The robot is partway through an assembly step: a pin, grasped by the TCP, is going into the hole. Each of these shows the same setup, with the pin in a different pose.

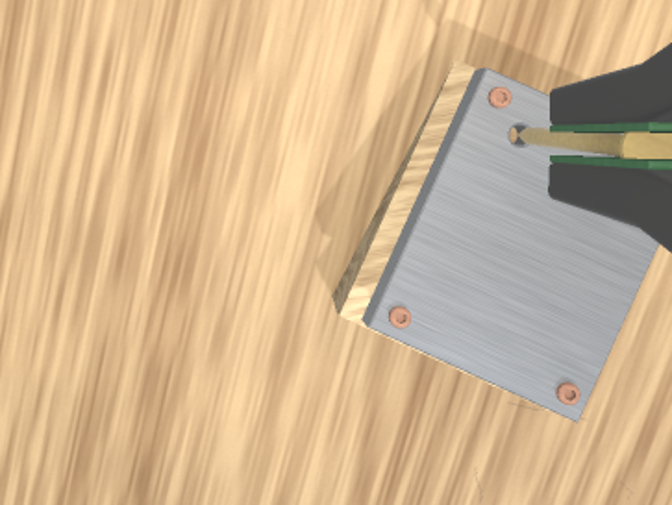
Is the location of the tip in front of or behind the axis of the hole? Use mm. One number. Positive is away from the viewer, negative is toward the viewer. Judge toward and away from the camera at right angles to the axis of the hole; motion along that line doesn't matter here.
-6.3
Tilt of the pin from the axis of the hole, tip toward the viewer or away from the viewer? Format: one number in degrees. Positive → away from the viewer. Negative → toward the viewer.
2.4
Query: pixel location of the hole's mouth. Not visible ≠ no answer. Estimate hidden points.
(521, 135)

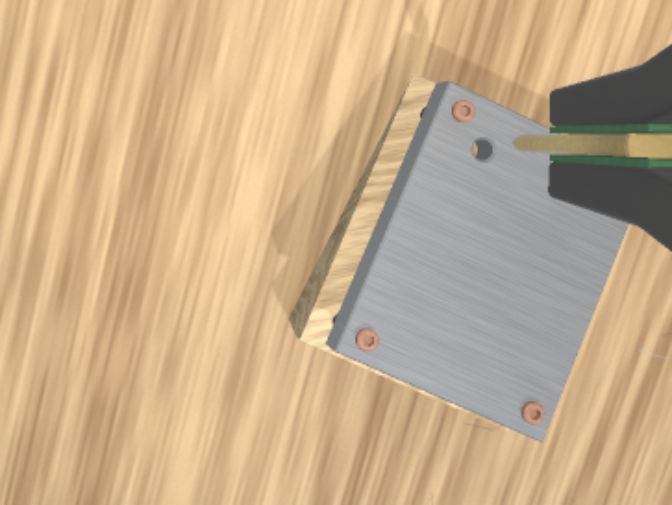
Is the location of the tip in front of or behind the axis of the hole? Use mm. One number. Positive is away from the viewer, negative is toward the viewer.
0.8
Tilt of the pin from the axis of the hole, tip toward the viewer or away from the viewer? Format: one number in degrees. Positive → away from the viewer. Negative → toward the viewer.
7.1
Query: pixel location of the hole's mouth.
(483, 149)

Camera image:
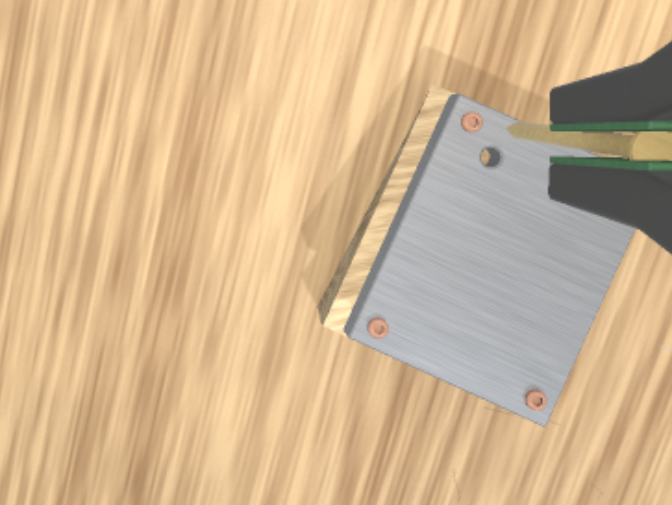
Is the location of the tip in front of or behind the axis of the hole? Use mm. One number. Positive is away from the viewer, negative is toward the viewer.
-6.8
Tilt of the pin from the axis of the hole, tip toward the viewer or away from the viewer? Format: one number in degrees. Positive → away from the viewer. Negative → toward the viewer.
-2.3
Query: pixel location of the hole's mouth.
(491, 157)

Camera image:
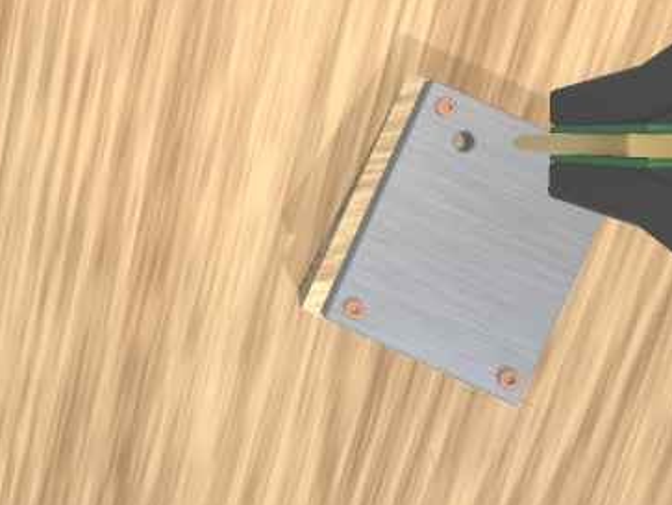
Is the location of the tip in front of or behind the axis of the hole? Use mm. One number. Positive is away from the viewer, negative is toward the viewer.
0.0
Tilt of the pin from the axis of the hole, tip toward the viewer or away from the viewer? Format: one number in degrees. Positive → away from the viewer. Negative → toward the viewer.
0.0
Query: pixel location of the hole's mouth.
(465, 141)

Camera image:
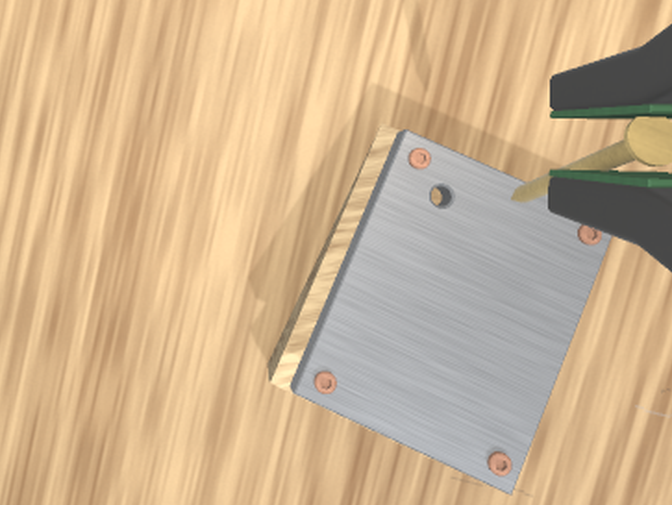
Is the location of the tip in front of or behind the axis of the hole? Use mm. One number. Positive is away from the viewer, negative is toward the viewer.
9.6
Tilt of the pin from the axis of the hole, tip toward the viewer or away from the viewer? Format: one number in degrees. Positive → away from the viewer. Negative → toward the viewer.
-1.3
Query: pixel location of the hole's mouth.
(442, 196)

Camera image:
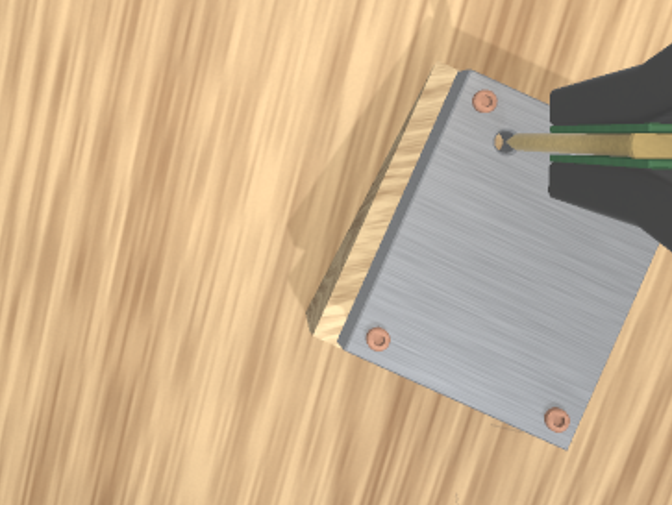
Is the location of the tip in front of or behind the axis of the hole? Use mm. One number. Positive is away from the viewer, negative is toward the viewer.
-0.5
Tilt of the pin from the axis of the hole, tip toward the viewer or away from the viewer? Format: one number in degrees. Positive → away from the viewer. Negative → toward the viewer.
0.0
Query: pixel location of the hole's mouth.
(507, 142)
